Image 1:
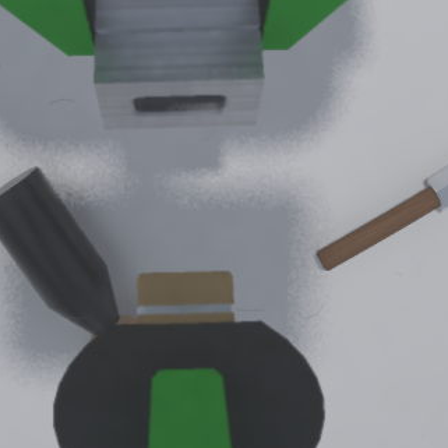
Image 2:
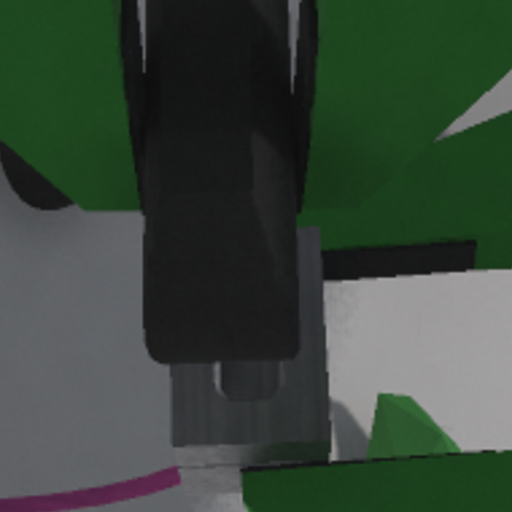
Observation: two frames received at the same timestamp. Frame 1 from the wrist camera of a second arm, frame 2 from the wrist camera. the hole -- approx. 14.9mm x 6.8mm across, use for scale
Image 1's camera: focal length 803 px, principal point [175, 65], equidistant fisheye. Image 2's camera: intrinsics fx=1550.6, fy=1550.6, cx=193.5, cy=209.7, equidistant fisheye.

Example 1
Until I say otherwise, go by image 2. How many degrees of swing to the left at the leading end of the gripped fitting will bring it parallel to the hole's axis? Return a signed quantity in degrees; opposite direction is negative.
3

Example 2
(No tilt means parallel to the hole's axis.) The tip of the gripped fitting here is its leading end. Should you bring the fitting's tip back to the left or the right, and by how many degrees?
The left, 3°

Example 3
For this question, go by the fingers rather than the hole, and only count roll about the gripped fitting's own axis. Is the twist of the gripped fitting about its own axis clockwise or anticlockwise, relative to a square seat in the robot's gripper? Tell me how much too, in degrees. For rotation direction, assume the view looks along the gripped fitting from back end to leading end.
0°
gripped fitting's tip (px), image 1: [184, 275]
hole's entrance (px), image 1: [179, 106]
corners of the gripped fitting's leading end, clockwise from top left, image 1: [138, 272], [231, 270], [228, 277], [140, 279]
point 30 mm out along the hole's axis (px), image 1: [184, 289]
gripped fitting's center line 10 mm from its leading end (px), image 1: [186, 341]
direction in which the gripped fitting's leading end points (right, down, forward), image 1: [-0.02, -0.91, 0.42]
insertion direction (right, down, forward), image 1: [-0.02, -0.89, 0.46]
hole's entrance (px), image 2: [247, 334]
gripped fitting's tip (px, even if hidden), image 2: [239, 240]
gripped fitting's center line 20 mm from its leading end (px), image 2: [221, 149]
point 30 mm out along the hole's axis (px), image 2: [238, 230]
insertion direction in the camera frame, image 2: [0.06, 0.41, 0.91]
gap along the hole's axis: 27.8 mm
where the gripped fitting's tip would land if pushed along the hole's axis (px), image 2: [247, 334]
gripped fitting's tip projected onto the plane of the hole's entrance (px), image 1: [180, 106]

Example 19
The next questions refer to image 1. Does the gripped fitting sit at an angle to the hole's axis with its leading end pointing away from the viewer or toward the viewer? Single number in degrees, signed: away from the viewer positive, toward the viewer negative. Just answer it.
-3

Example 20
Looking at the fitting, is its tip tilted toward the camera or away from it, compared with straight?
toward
